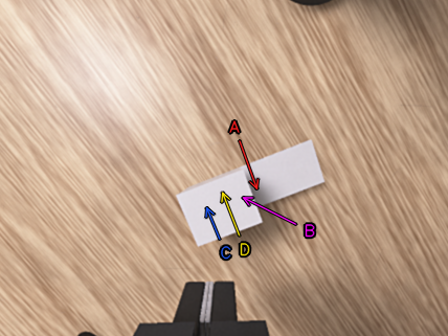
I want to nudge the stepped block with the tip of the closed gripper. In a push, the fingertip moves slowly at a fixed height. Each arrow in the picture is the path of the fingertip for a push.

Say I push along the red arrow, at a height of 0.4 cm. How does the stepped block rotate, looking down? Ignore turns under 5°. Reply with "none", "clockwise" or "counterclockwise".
clockwise
